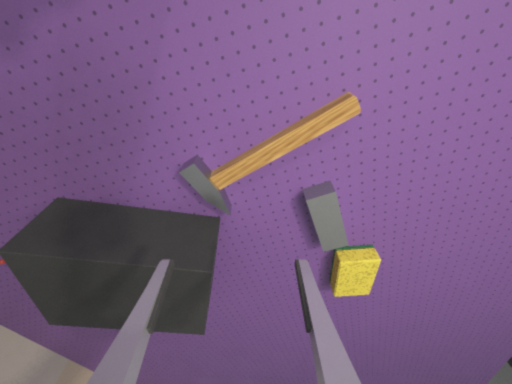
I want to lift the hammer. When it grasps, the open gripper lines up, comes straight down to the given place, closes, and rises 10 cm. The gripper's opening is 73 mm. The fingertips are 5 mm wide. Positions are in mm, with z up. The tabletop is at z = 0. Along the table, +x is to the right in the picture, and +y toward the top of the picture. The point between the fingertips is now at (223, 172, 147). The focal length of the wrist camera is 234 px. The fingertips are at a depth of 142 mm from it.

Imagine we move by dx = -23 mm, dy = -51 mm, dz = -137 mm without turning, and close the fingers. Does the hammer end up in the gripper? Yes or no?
Yes
